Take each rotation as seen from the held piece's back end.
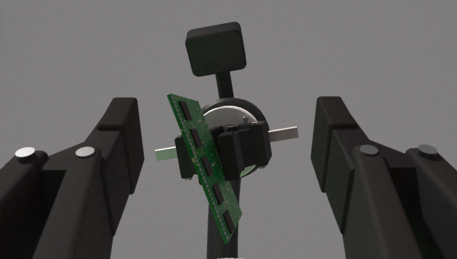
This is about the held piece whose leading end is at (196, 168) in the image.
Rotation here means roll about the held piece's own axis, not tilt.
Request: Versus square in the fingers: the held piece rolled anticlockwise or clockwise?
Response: clockwise
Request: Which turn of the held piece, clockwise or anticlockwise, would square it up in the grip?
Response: anticlockwise
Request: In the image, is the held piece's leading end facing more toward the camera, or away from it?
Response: toward
